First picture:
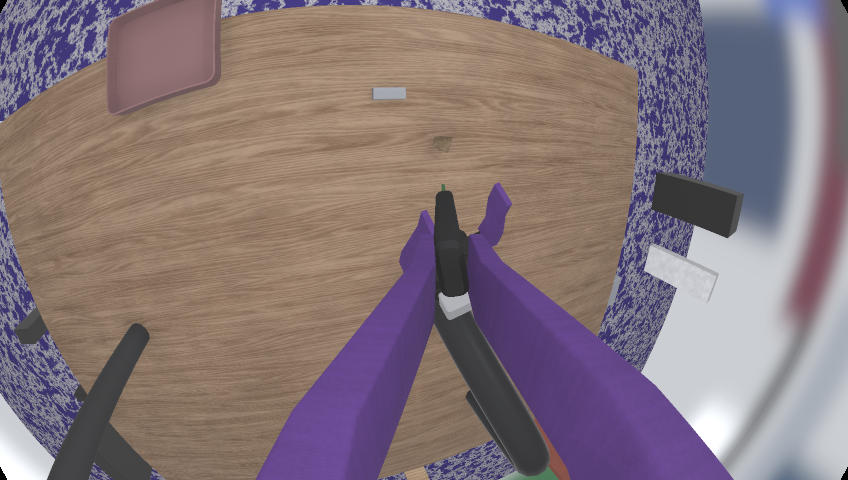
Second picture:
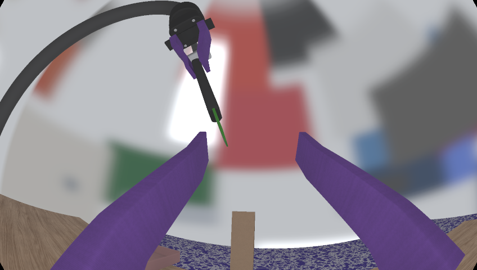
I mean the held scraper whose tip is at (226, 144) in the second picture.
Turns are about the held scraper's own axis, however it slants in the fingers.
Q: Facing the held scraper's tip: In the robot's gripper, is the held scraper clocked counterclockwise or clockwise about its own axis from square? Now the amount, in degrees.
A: clockwise, 11.8°
